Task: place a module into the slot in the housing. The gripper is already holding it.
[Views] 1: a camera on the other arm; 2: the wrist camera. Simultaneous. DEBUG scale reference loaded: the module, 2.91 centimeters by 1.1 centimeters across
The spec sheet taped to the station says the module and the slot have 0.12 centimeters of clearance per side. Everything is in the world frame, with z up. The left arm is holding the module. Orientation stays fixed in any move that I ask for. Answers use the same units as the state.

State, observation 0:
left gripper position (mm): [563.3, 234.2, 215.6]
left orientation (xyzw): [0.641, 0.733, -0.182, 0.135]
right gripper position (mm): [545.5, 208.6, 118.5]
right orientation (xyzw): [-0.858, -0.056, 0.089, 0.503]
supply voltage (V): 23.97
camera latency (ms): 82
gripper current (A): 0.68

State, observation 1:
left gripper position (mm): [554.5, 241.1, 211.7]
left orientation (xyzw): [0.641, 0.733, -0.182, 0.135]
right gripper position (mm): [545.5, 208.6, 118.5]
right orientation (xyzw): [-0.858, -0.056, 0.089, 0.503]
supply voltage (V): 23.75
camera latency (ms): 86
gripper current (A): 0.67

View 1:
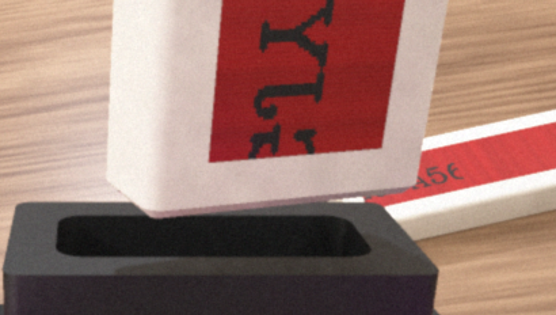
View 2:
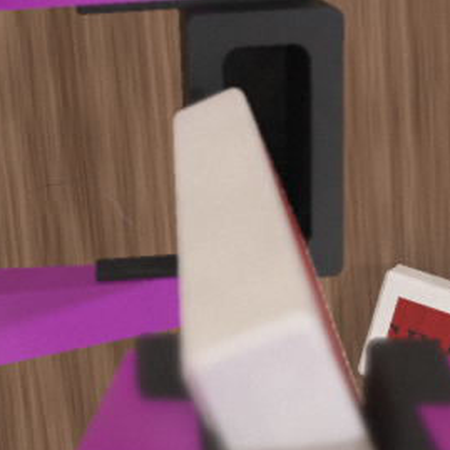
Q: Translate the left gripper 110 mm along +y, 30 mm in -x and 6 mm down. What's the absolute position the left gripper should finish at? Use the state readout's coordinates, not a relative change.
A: [524.5, 351.1, 205.7]
